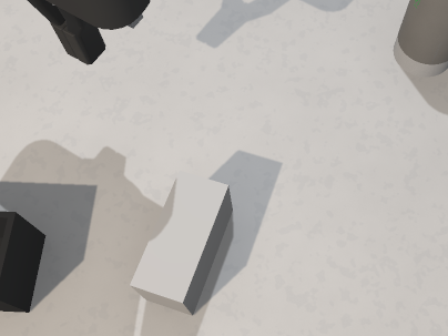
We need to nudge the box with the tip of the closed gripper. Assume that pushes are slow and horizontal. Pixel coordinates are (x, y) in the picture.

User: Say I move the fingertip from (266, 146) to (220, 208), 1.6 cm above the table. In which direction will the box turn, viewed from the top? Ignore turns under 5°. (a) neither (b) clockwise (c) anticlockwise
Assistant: a
